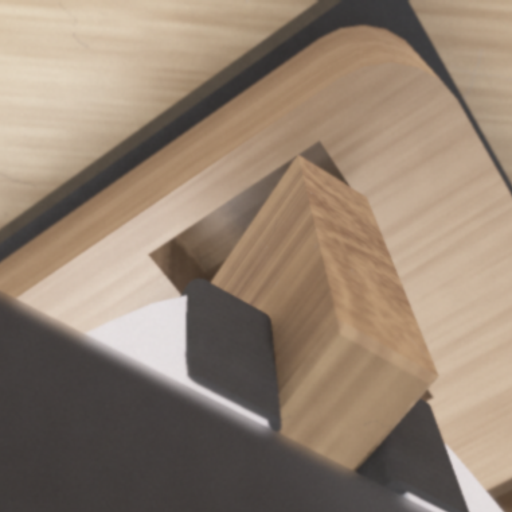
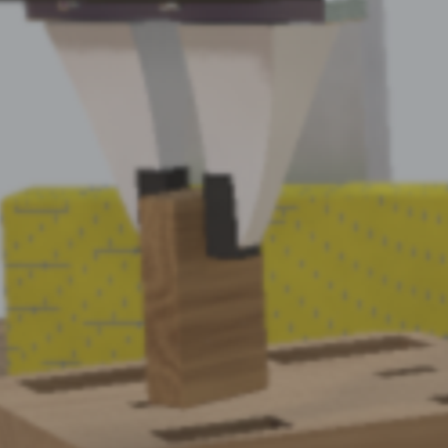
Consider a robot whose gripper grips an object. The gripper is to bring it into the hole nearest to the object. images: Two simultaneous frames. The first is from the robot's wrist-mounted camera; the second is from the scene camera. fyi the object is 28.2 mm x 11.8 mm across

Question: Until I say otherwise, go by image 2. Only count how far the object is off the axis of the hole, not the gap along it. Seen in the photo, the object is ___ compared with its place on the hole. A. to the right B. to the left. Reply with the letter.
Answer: B

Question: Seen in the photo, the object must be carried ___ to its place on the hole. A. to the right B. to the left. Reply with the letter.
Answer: A
